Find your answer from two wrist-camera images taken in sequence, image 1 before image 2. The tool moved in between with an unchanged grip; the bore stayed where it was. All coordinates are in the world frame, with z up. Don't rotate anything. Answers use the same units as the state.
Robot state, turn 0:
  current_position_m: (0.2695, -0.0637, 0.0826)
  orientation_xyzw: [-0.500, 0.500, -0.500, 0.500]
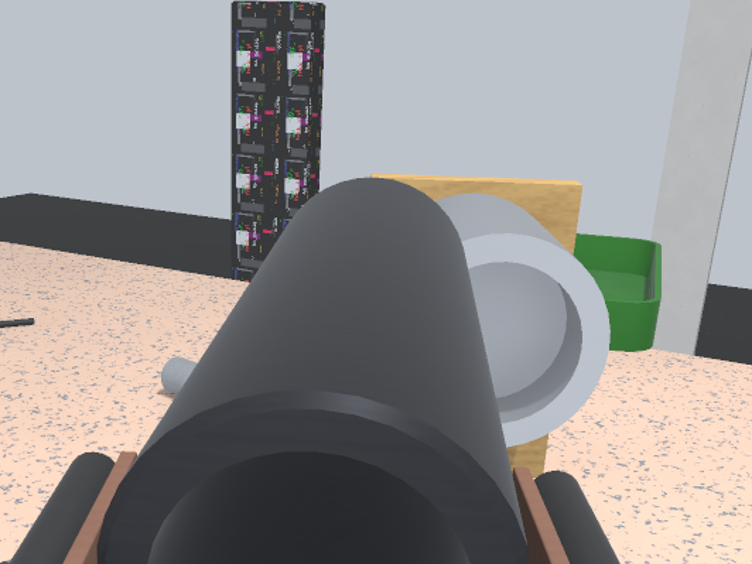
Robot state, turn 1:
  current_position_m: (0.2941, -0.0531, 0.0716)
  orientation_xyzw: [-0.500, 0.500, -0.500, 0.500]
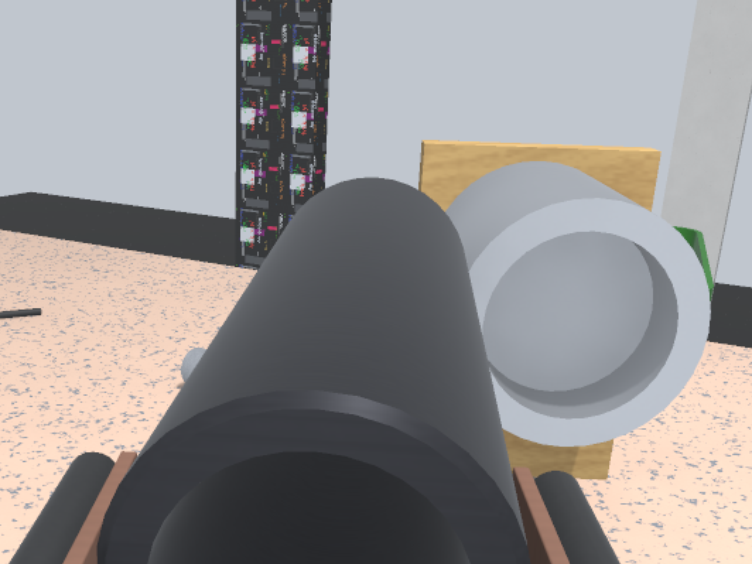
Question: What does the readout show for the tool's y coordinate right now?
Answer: -0.0531 m

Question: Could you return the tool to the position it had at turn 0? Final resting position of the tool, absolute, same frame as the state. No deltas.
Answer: (0.2695, -0.0637, 0.0826)

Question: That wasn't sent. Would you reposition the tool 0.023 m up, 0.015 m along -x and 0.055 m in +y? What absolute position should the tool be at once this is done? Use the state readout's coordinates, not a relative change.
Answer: (0.2791, 0.0019, 0.0946)

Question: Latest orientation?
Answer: [-0.500, 0.500, -0.500, 0.500]
